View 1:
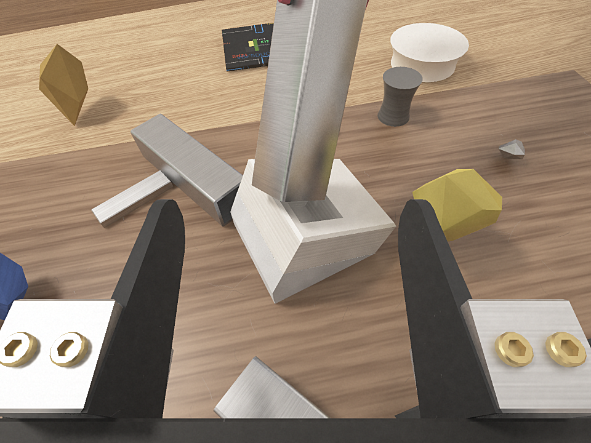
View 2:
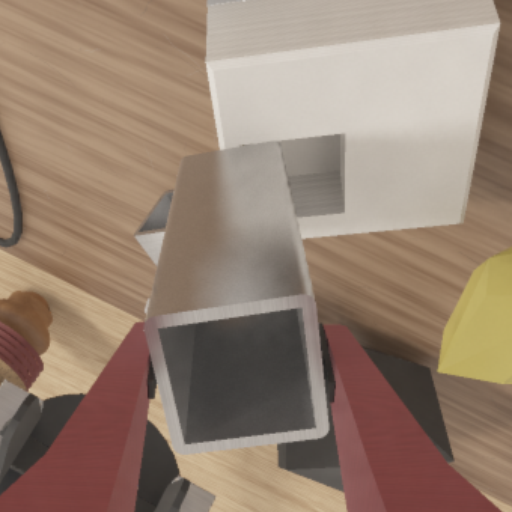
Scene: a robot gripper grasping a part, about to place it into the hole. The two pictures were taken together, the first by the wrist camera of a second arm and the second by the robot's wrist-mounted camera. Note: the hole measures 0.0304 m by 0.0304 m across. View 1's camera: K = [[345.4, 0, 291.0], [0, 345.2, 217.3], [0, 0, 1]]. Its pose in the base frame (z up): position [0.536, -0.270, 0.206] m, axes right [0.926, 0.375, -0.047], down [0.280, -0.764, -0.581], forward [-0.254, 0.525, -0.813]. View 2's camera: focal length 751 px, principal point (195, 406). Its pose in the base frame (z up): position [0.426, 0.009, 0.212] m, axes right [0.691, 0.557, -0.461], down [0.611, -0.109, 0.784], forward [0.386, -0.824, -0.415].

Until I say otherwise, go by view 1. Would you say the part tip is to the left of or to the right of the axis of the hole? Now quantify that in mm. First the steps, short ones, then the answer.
Tip at (288, 192), hole at (309, 201)
Gap along the axis ≈ 7.2 mm
Pushed straight in, it lands at (283, 201)
Its miss has a component of 23.4 px to the left
Scale that way ≈ 1.78 px/mm
Offset = 23.4 / 1.78 = 13.1 mm
So: left, 13.1 mm
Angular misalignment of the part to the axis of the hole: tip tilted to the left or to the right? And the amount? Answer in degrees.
right, 15°
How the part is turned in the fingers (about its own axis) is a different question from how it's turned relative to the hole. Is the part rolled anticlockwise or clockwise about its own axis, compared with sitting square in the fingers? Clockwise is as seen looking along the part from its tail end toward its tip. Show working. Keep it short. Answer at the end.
Across its tip, its midline runs from (264, 192) to (309, 191)
Square in the fingers, that would run from (262, 191) to (311, 192)
So it's rolled about 10° anticlockwise
So: anticlockwise
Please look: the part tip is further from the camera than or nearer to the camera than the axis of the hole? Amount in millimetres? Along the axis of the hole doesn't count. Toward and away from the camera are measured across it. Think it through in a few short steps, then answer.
View 1: tip at (288, 192), hole at (309, 201)
View 2: tip at (237, 198), hole at (294, 180)
Let g be the gap along the axis, d the offset away from view 1's camera, and s the offset to the right in view 1
s ≈ -13.2 mm
In view 1 it looks -0.9 mm out along the axis: 0.82 g + 0.57 d + 0.02 s = -0.9
In view 2 it looks 3.5 mm out along the axis: 0.66 g - 0.52 d + 0.54 s = 3.5
Solving: g = 7.1 mm, d = -11.4 mm
So: nearer, 11.4 mm
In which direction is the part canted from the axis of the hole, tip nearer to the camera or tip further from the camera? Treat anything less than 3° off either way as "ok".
nearer
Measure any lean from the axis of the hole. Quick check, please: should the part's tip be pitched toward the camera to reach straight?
No
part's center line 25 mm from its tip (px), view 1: (296, 145)
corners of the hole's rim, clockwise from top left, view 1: (276, 185), (317, 183), (343, 217), (301, 223)
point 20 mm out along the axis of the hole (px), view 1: (324, 174)
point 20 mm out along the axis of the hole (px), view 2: (297, 227)
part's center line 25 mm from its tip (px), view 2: (237, 227)
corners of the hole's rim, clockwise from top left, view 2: (238, 145), (345, 133), (344, 213), (249, 222)
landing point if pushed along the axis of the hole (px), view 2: (237, 182)
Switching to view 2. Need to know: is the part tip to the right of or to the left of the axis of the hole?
left
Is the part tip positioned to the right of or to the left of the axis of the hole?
left
